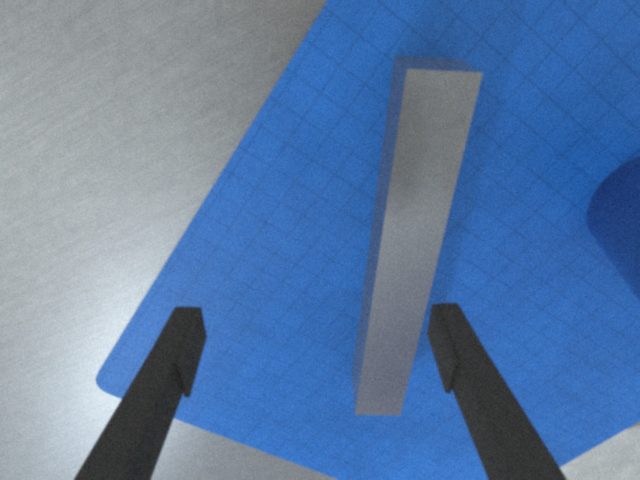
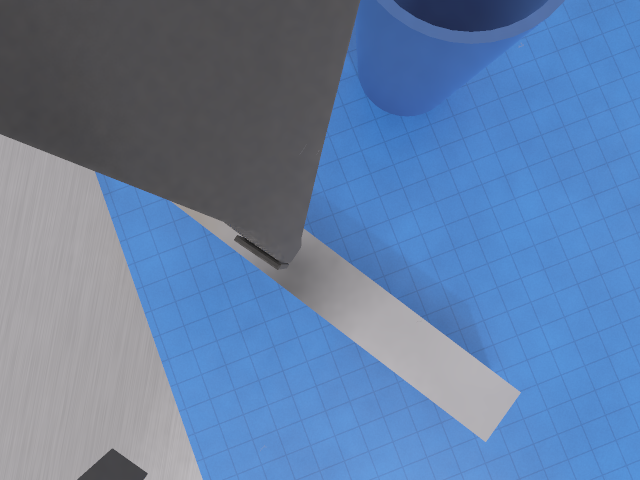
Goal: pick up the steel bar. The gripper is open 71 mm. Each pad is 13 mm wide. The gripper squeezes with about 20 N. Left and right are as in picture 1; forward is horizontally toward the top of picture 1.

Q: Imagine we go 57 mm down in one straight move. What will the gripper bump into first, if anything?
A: The steel bar
